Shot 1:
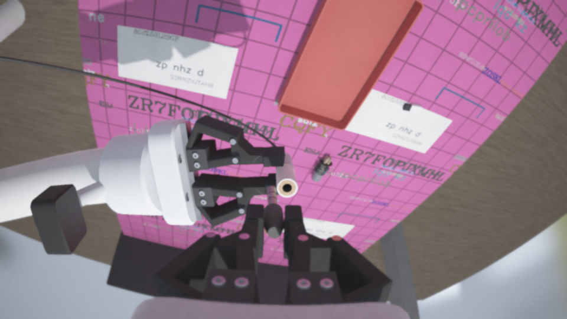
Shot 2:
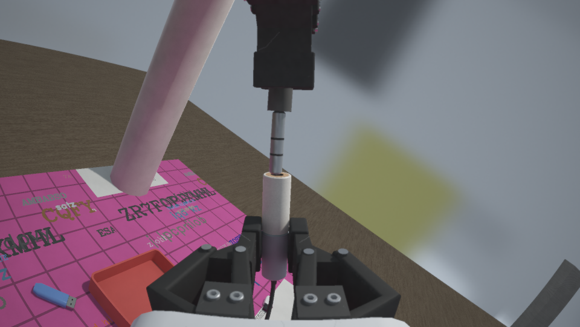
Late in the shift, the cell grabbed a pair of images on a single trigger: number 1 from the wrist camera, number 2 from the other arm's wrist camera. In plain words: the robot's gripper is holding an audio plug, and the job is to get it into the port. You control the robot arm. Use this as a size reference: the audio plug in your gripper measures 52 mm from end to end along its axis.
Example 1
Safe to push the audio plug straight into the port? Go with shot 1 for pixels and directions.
No. Move the audio plug 11 mm right and 1 mm farther from the camera. Then push it straight in.
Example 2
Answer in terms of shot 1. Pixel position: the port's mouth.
(287, 188)
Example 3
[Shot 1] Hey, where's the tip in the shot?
(271, 189)
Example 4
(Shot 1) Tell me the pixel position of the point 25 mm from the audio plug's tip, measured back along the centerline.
(272, 207)
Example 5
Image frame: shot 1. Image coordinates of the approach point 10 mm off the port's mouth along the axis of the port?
(288, 194)
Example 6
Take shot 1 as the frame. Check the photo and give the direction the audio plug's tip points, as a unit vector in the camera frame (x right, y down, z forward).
[-0.07, -0.35, 0.94]
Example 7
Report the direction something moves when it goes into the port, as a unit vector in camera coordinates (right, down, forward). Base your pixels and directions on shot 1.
[-0.04, -0.32, 0.95]
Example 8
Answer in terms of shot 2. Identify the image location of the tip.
(275, 173)
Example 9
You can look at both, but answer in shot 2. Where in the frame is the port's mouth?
(277, 174)
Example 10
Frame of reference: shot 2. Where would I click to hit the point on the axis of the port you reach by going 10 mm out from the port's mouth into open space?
(277, 155)
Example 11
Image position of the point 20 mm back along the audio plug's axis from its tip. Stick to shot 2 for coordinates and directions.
(277, 132)
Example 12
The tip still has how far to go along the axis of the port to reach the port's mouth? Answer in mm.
3 mm
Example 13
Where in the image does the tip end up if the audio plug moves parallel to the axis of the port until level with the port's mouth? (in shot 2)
(275, 179)
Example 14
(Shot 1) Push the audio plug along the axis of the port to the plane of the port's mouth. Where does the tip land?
(271, 187)
